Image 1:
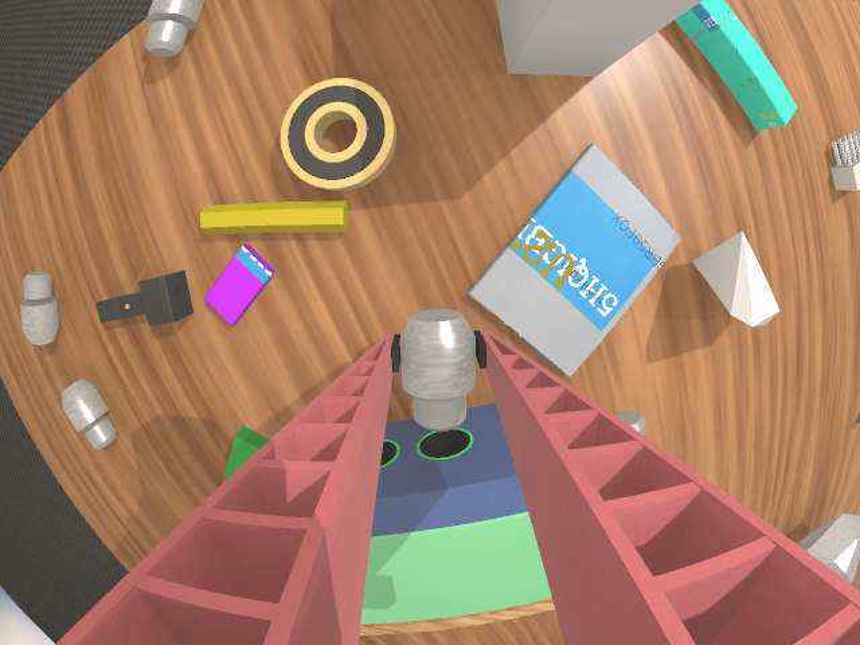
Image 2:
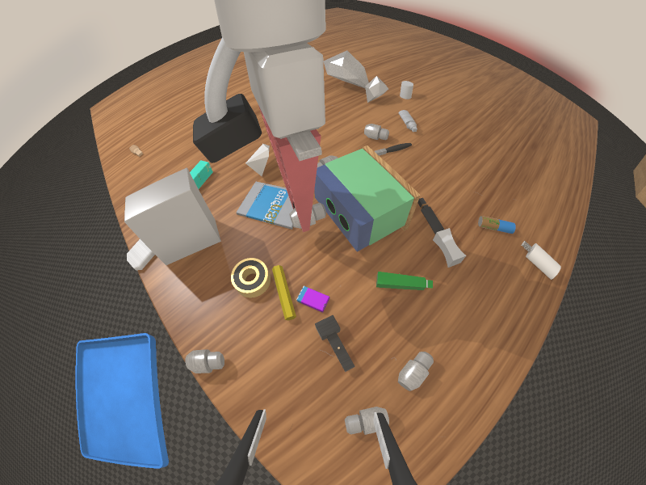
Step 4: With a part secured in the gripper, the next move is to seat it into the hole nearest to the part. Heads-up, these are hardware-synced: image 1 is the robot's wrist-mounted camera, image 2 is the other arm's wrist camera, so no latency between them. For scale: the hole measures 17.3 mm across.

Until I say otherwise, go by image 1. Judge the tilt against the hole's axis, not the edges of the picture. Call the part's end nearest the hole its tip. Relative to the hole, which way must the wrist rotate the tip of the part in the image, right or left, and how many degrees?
Right, 9 degrees
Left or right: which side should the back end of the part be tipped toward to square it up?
Left
